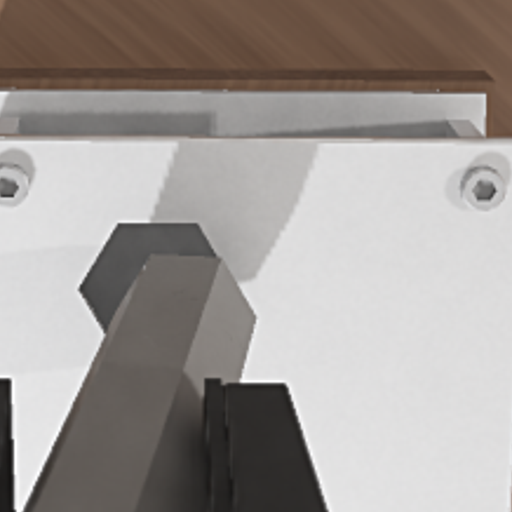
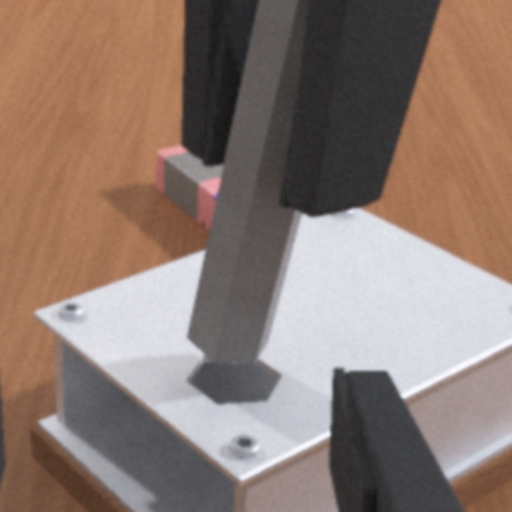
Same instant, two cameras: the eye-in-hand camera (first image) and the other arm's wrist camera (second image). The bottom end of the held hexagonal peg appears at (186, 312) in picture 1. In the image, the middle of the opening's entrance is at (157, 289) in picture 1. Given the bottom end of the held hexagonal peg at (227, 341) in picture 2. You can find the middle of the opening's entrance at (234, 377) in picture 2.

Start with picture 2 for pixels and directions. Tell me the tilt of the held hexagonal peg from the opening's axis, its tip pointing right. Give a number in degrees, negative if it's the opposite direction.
-9
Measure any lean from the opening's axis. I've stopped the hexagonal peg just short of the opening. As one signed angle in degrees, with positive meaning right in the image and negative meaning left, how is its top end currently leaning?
9°
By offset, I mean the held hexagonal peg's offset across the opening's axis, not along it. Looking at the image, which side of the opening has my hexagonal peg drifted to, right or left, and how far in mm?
Left, 1.7 mm
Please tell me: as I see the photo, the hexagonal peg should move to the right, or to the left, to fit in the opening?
To the right
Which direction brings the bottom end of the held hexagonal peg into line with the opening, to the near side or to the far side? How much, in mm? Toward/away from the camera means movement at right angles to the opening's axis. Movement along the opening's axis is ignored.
2.9 mm to the near side
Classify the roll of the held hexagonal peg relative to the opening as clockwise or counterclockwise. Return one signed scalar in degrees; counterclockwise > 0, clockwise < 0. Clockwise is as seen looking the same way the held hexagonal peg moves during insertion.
1
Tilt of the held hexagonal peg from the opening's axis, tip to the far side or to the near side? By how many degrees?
4° to the far side
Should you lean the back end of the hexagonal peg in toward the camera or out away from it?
away
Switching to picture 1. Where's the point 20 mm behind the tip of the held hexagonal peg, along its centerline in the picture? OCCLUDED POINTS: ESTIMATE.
(160, 383)
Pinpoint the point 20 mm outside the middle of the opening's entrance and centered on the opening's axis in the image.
(158, 346)
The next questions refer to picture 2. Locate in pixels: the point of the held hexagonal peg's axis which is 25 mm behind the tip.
(253, 231)
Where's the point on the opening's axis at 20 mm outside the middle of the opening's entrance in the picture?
(239, 286)
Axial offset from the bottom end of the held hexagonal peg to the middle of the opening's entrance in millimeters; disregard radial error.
6.2 mm
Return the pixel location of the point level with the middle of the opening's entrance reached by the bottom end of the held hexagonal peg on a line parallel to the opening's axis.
(225, 368)
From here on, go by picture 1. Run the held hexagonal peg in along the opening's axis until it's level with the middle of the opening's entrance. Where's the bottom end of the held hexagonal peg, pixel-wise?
(185, 296)
